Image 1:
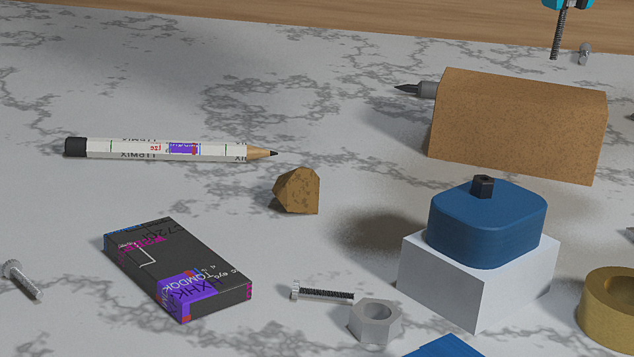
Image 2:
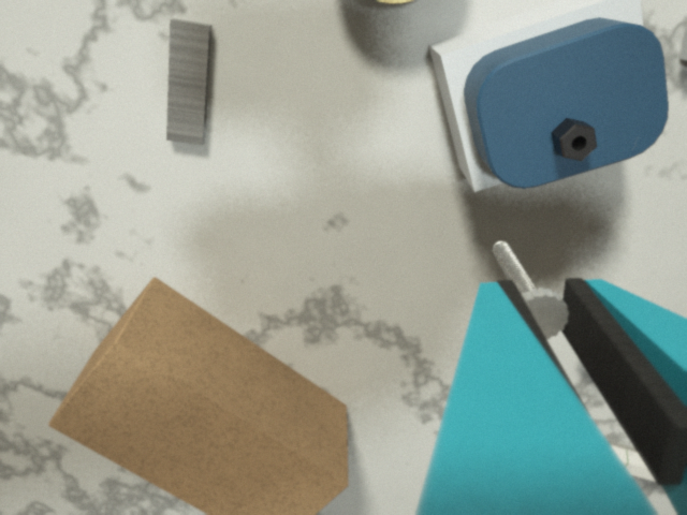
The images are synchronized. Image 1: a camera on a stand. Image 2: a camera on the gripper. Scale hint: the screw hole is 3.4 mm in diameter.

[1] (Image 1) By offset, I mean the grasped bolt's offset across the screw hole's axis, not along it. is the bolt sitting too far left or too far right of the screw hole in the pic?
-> too far right

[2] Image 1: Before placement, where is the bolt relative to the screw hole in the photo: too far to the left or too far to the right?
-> It's too far to the right.

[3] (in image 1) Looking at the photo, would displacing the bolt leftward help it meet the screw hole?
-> Yes

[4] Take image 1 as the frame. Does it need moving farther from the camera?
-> No.

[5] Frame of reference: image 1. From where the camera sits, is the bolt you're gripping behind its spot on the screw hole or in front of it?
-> Behind

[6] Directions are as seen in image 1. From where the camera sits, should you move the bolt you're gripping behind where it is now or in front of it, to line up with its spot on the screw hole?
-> In front
